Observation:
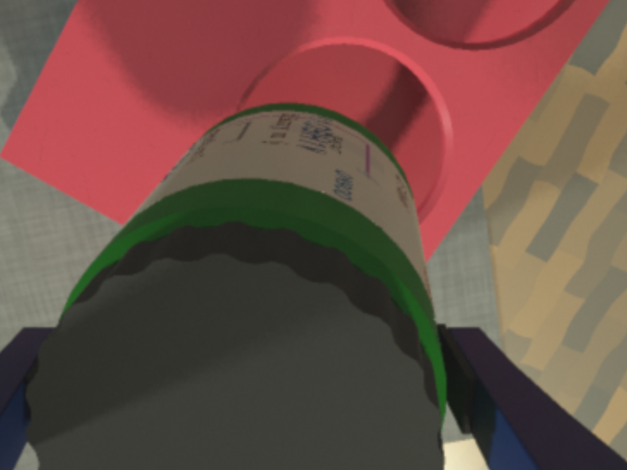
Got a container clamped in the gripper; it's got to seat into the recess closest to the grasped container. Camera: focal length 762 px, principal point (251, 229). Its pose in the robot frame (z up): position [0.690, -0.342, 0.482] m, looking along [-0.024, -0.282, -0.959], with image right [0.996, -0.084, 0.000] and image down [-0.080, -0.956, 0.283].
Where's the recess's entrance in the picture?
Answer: (340, 152)
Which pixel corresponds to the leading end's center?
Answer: (289, 223)
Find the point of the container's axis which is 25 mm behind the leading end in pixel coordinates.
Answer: (278, 263)
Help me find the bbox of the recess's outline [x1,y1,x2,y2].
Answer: [234, 44, 446, 253]
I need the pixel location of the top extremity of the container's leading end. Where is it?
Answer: (290, 109)
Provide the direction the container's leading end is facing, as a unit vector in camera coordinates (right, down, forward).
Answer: [0.14, -0.35, 0.93]
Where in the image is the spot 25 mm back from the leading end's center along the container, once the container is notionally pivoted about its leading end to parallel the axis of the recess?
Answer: (295, 255)
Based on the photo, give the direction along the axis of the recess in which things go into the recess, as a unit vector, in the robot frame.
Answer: [0.00, 0.00, -1.00]
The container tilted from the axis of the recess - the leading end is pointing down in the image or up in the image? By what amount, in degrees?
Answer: 4° up
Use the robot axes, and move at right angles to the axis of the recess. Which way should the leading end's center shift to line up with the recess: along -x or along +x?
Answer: +x
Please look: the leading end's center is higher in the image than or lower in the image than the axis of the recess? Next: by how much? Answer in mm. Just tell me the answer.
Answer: 8 mm lower
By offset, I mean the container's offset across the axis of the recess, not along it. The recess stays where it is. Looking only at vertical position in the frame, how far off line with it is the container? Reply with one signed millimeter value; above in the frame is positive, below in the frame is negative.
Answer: -8 mm
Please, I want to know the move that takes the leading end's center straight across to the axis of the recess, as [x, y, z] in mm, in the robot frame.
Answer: [18.3, 6.9, 0.0]
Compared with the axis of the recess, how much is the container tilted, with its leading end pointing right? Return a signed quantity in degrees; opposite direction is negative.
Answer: 8
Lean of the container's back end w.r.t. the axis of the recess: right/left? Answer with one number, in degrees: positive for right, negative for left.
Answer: -8
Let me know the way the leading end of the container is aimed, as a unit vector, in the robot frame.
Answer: [0.15, 0.06, -0.99]
